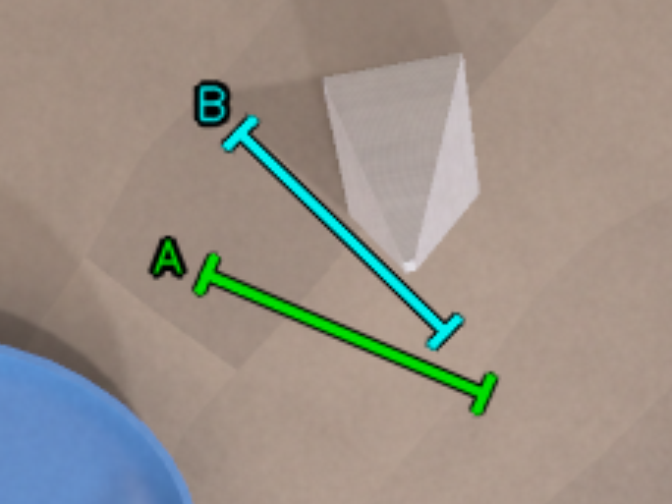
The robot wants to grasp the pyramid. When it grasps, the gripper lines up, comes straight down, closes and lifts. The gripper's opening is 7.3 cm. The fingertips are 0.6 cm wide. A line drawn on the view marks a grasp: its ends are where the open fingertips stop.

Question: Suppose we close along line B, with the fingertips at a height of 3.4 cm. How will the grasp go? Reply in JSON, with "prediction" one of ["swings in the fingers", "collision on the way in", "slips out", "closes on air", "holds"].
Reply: {"prediction": "closes on air"}
